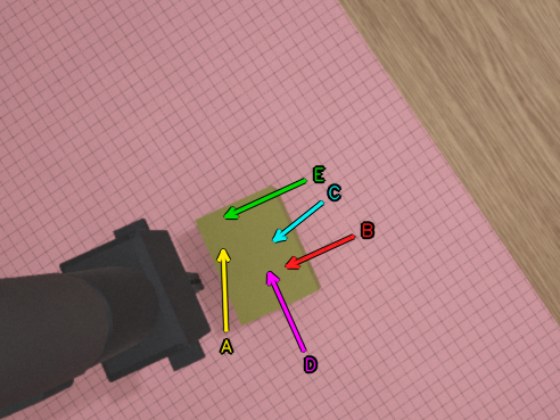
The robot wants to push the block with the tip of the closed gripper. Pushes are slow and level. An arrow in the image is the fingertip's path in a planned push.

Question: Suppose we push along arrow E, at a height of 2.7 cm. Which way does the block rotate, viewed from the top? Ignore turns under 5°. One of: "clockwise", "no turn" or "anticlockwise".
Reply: anticlockwise
